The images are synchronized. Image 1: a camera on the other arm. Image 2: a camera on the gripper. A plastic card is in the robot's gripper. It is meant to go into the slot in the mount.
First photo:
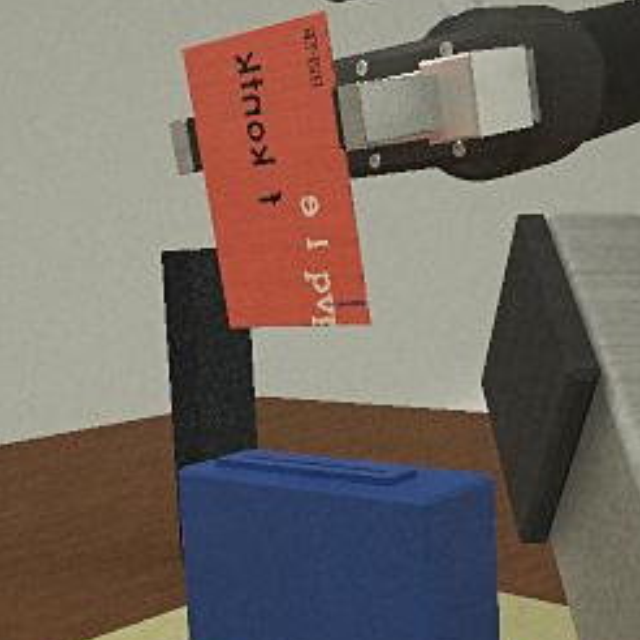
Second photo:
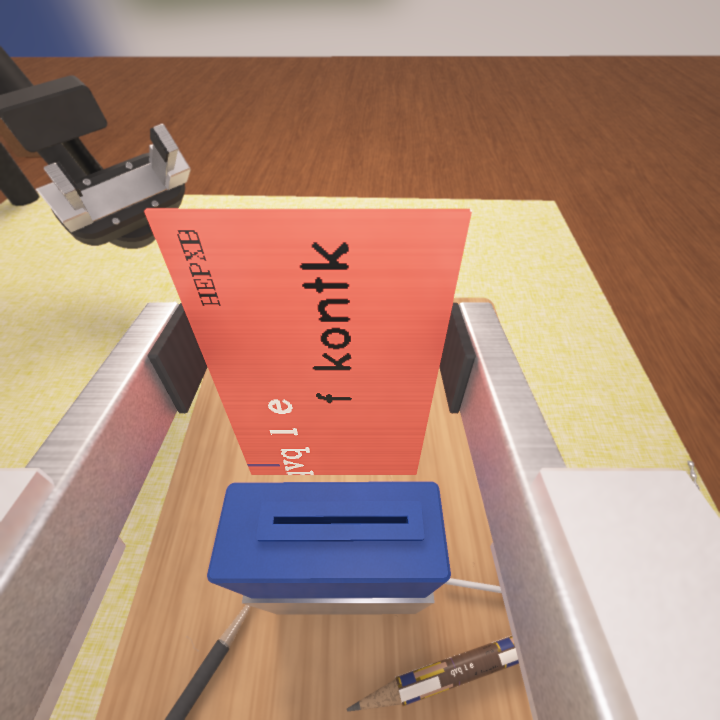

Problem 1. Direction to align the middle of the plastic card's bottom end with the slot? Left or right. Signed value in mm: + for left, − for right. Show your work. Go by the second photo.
Lower end at (334, 474), slot at (340, 519)
Gap along the axis ≈ 42.5 mm
Pushed straight in, it lands at (341, 511)
Its miss has a component of 2.3 px right
Scale that way ≈ 2.42 px/mm
Offset = 2.3 / 2.42 = 1.0 mm
Final answer: 1.0
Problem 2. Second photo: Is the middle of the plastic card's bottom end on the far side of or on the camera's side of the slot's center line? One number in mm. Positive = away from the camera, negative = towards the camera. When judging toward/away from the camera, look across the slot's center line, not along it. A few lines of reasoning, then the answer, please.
The second photo: lower end at (334, 474), slot at (340, 519)
The first photo: lower end at (296, 326), slot at (311, 463)
Let g be the gap along the axis, d the offset away from the second photo's camera, and s the offset to the right in the second photo
s ≈ 0.9 mm
In the second photo it looks 13.9 mm out along the axis: 0.25 g + 0.97 d - 0.01 s = 13.9
In the first photo it looks 41.2 mm out along the axis: 0.98 g - 0.17 d + 0.08 s = 41.2
Solving: g = 42.6 mm, d = 3.4 mm
Final answer: 3.4
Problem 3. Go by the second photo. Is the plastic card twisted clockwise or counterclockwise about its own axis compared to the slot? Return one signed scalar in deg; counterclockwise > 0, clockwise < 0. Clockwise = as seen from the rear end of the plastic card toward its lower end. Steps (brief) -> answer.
Across its lower end, its midline runs from (256, 474) to (412, 474)
Matched to the slot, that would run from (256, 474) to (412, 474)
So it's rolled about 0°
Final answer: 0
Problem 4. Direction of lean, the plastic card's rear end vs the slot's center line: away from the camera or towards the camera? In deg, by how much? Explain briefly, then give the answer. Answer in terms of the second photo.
Lower end at (334, 474)
50 mm back along its center line: (323, 365)
If it were straight, that would be at (318, 390)
The difference has a component of 25.3 px away from the camera
At about 3.58 px/mm, that's 25.3 / 3.58 = 7.1 mm
Its rear end leans asin(7.1 / 50) = 8° that way, so its lower end points towards the camera
Final answer: Away, 8°
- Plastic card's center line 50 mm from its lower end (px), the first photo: (270, 158)
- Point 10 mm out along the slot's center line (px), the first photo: (309, 431)
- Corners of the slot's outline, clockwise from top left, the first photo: (241, 456), (246, 455), (389, 470), (383, 472)
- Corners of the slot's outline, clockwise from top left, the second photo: (273, 516), (407, 516), (408, 523), (273, 523)
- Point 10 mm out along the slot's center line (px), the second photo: (339, 513)
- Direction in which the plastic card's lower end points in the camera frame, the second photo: [0.00, 0.73, 0.69]
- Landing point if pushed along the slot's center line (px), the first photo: (303, 465)
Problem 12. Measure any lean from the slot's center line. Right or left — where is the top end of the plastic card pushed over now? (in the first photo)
It is pushed over to the left.
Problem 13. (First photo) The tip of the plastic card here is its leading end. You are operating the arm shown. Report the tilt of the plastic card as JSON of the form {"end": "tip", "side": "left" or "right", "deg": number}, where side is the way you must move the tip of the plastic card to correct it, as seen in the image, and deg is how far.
{"end": "tip", "side": "left", "deg": 6}
